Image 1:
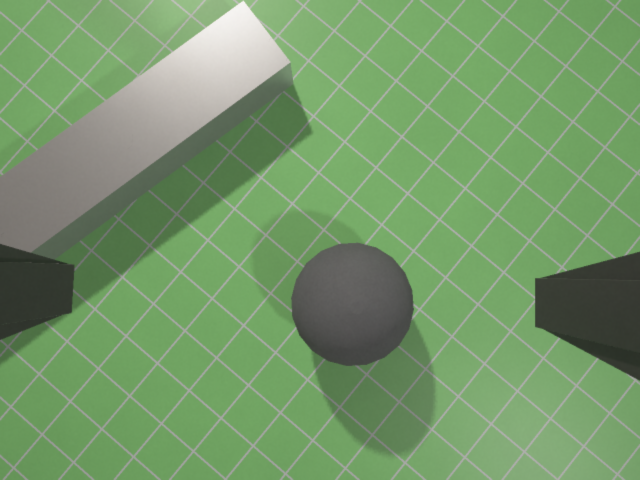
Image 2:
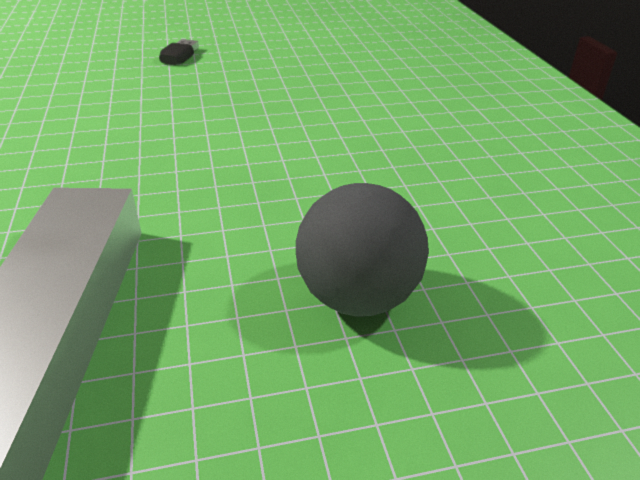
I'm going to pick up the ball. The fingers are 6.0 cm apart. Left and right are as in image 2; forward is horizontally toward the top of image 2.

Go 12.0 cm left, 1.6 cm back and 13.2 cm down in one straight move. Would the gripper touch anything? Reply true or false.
true
